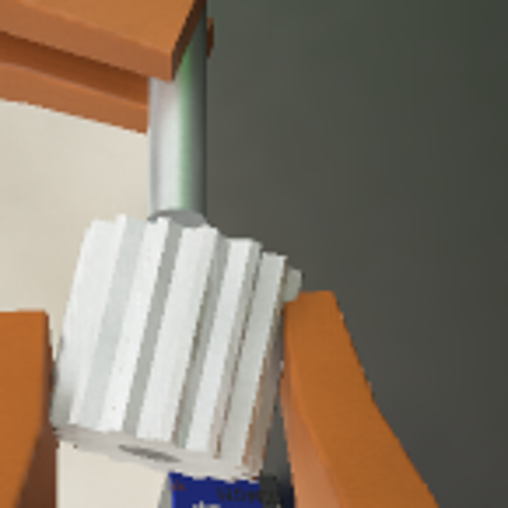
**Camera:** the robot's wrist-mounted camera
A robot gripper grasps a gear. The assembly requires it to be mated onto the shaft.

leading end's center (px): (194, 255)
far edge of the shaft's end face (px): (176, 236)
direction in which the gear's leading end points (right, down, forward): [0.21, -0.96, 0.21]
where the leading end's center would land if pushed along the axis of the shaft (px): (194, 221)
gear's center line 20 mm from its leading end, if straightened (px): (194, 415)
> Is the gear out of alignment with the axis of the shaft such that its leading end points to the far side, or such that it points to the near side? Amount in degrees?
near side, 11.3 degrees
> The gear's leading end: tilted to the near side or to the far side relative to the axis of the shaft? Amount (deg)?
near side, 11.3 degrees
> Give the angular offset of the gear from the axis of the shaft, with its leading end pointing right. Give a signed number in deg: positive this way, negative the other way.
12.1
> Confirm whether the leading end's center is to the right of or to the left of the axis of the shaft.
right
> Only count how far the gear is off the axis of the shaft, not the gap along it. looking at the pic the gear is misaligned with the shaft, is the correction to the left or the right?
to the left
